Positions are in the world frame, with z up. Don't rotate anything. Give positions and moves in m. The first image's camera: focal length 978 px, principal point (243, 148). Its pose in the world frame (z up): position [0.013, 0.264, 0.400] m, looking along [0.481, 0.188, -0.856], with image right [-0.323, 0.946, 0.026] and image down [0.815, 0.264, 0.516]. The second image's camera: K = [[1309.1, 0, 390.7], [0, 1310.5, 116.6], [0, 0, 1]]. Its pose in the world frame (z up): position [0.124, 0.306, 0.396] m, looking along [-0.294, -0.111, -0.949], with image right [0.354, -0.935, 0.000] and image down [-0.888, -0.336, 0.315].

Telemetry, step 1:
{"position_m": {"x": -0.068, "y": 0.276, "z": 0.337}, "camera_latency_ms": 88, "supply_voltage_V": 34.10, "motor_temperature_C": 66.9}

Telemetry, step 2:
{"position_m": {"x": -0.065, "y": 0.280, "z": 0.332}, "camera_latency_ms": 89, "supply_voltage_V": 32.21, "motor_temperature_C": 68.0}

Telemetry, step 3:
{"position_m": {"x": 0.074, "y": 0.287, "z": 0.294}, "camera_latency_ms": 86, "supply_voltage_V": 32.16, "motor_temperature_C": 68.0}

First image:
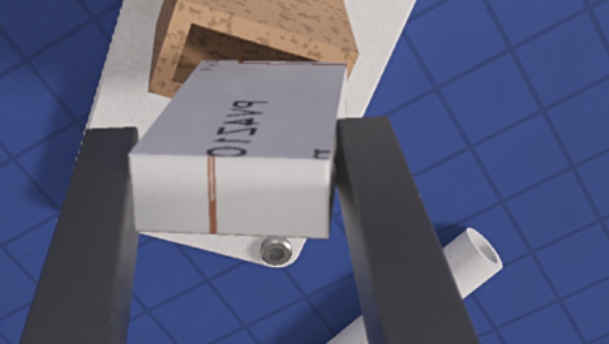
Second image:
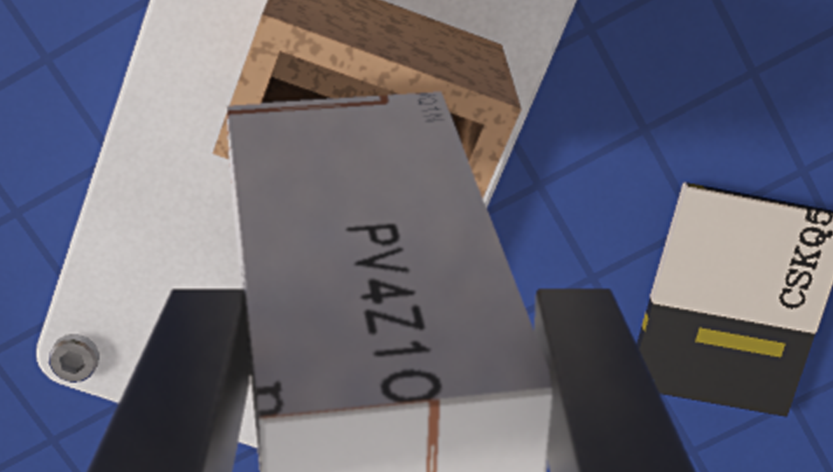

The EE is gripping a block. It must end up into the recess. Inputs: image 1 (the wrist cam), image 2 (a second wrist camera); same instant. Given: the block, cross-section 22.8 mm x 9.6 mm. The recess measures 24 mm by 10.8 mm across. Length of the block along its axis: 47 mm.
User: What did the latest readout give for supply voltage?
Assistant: 32.16 V

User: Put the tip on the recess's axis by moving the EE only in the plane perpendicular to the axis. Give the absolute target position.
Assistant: {"x": 0.074, "y": 0.284, "z": 0.294}
